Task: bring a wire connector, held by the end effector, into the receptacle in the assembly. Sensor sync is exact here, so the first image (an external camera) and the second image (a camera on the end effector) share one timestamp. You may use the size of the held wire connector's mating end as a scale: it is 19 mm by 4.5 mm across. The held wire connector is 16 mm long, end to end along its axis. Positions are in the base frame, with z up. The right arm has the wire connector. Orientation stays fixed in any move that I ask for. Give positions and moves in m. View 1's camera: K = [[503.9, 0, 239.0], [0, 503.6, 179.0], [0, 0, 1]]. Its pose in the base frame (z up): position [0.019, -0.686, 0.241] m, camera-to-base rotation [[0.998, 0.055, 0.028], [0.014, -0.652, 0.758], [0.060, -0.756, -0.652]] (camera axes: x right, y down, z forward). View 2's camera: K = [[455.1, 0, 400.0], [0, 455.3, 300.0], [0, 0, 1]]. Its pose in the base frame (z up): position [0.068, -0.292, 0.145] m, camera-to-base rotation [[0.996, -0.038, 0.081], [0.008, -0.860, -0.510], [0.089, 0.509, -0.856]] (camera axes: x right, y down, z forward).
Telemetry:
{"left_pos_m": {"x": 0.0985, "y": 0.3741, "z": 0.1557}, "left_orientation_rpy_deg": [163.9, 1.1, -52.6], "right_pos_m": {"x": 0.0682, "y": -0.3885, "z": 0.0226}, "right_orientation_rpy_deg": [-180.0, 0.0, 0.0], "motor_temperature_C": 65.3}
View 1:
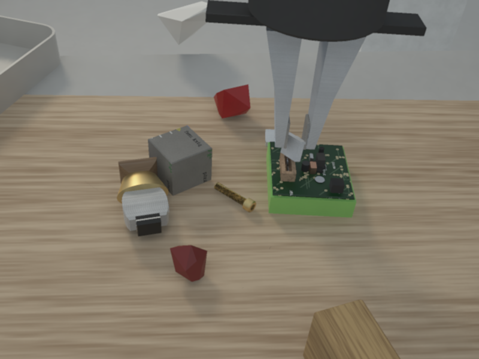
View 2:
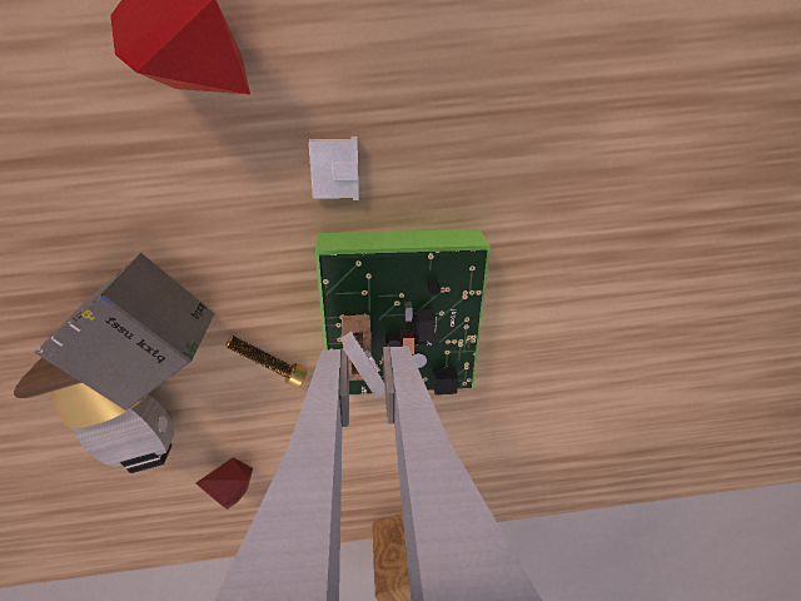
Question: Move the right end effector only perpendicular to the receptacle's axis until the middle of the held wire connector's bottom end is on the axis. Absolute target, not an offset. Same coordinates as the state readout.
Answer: {"x": 0.0672, "y": -0.3907, "z": 0.0226}
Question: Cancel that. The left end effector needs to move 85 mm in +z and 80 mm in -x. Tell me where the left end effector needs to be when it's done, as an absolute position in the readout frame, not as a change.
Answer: {"x": 0.0185, "y": 0.3741, "z": 0.2407}
